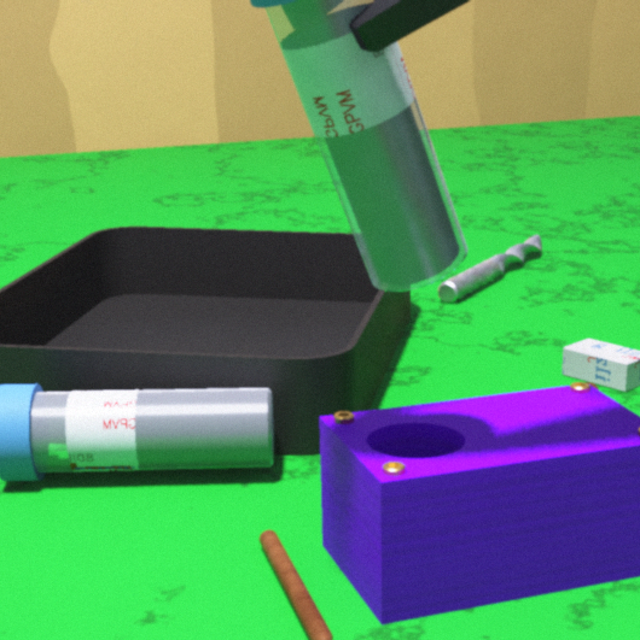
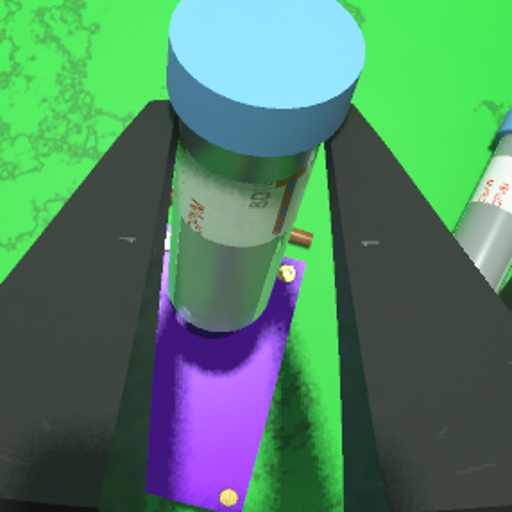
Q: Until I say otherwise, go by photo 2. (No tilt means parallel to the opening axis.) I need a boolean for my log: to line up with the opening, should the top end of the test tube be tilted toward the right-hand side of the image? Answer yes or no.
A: no
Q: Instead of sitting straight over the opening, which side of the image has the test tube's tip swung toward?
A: Left
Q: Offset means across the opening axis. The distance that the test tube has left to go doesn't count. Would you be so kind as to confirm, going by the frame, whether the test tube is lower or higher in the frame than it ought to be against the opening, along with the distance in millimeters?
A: Lower, 1 mm
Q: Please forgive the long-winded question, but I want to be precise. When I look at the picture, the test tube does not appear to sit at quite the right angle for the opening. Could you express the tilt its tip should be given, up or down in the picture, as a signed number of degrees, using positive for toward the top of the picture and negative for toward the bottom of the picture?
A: +22°
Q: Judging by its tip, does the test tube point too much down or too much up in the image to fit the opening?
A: down
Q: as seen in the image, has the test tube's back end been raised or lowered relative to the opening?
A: it's been raised.
